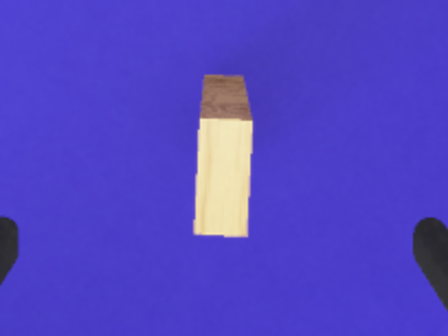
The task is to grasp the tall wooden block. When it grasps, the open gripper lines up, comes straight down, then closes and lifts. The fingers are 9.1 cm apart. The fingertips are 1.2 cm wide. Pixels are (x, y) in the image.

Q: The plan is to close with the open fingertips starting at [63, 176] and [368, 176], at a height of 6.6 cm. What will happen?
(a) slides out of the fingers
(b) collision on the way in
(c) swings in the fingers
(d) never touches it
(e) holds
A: e
